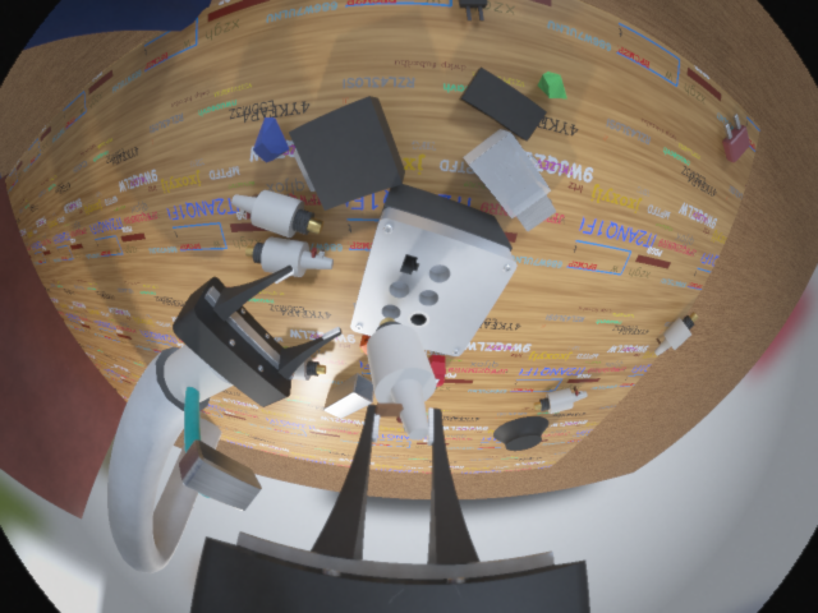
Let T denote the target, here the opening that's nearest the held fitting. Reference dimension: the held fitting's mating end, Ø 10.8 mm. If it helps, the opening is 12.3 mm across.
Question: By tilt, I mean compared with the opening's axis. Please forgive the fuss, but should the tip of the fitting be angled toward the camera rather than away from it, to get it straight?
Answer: Yes

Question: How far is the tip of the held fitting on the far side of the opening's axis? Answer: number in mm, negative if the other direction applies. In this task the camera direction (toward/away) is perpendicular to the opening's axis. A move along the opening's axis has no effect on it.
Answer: +1.1

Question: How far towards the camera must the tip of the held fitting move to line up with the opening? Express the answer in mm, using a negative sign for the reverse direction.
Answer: +1.1

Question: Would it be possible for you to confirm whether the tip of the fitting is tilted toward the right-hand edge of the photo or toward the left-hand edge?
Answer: It is tilted toward the left-hand edge.

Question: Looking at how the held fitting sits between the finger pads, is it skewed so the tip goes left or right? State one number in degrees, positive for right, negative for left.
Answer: -15

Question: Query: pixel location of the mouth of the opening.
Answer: [390, 312]

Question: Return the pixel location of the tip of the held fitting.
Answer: [387, 324]

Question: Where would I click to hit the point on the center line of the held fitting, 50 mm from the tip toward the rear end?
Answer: [404, 385]

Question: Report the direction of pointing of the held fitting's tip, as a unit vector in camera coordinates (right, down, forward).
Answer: [-0.22, -0.52, 0.82]

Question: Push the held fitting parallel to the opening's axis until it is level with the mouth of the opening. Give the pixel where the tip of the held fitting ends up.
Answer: [389, 313]

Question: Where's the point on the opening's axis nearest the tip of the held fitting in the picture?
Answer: [389, 323]
